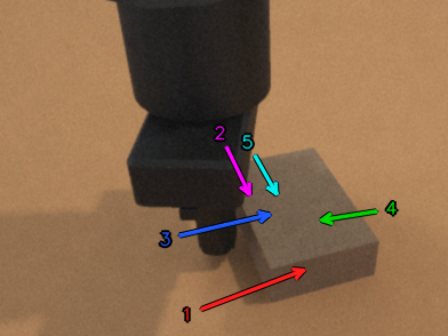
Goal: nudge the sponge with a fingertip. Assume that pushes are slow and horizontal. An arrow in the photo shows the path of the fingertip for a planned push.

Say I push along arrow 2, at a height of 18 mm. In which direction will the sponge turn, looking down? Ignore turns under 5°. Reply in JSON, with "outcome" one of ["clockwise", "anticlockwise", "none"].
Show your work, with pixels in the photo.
The push goes from (226, 147) to (249, 194).
In the photo, it goes mostly down.
The center of mass is at (295, 217). Projected to the push's height, it's at (295, 210).
The push's line passes left of the center of mass.
Pushing down, left of the center of mass, turns it counterclockwise.
Answer: {"outcome": "anticlockwise"}
